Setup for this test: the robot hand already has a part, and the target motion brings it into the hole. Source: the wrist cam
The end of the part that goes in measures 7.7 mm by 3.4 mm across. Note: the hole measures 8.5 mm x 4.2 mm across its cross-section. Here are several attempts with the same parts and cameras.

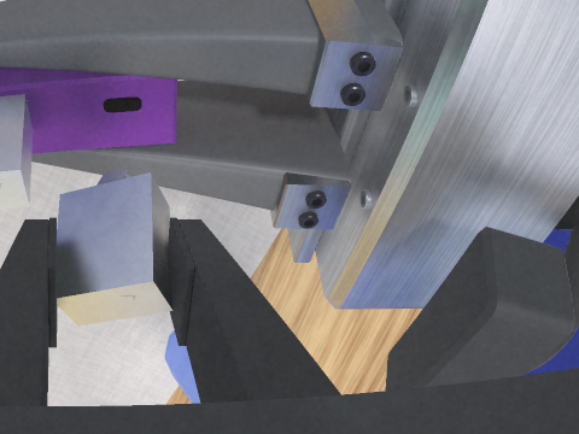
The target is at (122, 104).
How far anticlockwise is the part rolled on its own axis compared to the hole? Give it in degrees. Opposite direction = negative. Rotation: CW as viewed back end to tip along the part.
19
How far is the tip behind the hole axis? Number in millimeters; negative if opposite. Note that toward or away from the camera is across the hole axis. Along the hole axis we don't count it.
0.7
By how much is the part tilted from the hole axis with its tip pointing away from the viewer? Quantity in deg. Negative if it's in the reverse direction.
-3

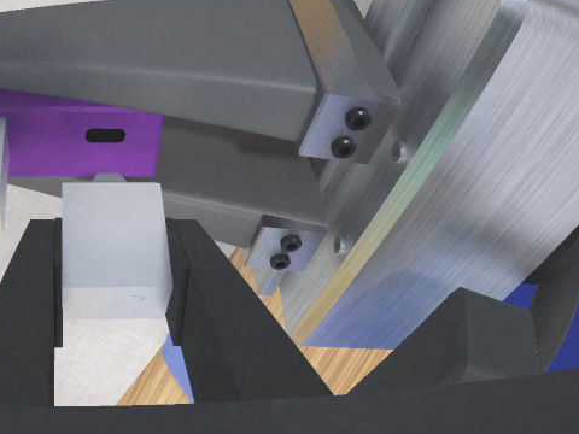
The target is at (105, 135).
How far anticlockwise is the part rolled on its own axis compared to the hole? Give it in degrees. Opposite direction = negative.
0
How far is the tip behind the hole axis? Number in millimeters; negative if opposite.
0.0
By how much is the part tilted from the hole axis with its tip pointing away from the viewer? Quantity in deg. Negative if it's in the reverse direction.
0

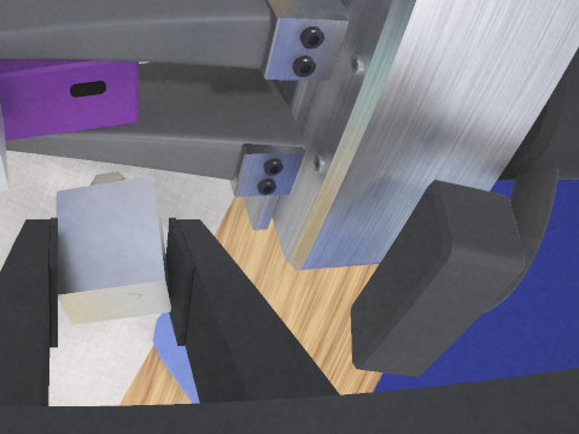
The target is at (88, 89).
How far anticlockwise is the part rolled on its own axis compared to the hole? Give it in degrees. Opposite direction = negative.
10
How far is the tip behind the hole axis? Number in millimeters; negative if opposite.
-1.3

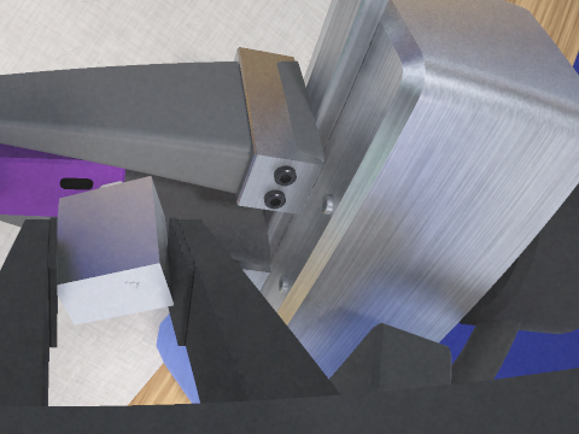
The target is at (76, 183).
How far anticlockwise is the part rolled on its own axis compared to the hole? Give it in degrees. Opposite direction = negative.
21
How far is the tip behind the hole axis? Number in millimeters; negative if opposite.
-22.0
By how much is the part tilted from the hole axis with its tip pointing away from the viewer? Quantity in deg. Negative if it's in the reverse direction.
7

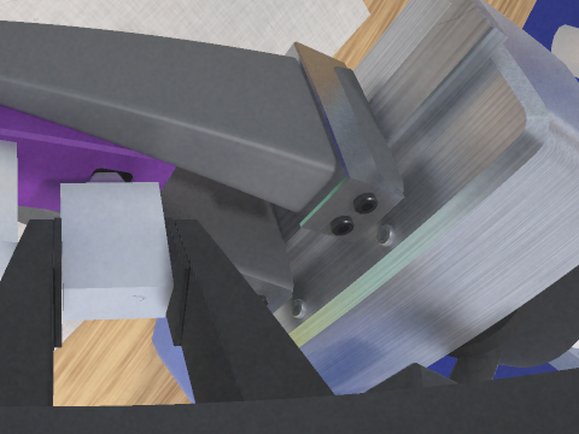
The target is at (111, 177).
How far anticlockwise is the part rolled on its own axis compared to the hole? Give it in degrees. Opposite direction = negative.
16
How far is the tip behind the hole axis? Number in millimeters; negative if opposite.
-0.8
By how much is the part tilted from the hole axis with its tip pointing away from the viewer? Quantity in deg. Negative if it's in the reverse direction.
1

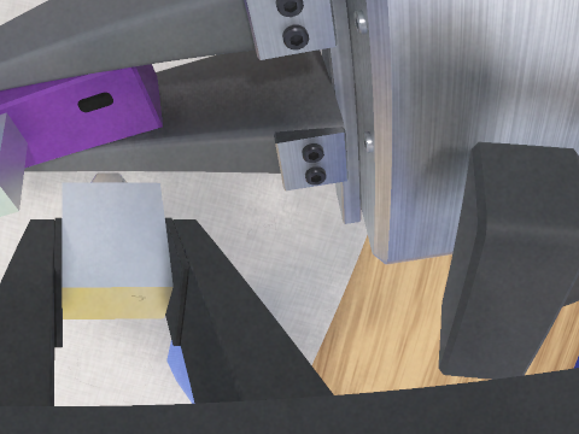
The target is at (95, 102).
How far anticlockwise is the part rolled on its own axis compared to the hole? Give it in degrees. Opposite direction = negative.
-25
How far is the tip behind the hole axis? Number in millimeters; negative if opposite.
-2.9
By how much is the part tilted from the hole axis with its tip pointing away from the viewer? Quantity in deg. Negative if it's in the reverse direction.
-3

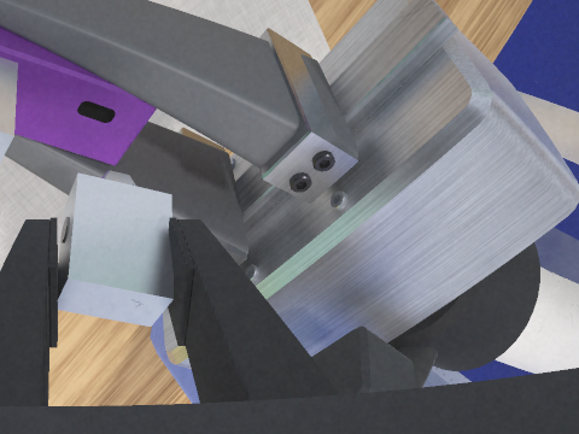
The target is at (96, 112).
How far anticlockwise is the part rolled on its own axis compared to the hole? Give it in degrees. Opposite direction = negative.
11
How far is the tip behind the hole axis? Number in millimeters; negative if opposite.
1.3
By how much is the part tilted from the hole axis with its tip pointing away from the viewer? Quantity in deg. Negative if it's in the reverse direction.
-3

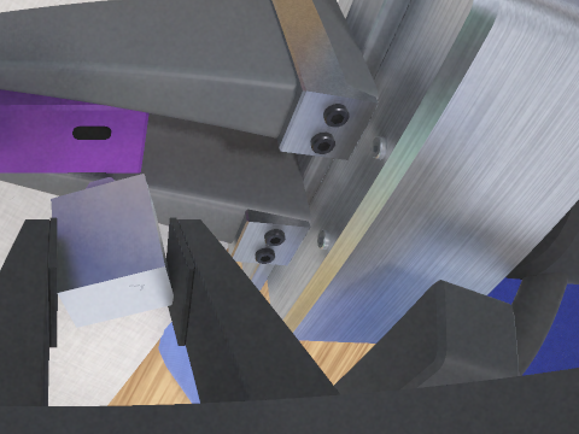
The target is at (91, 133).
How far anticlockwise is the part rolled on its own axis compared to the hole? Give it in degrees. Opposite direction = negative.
17
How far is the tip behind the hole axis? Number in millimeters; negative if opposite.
-0.6
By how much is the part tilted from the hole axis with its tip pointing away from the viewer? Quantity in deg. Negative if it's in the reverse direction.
6
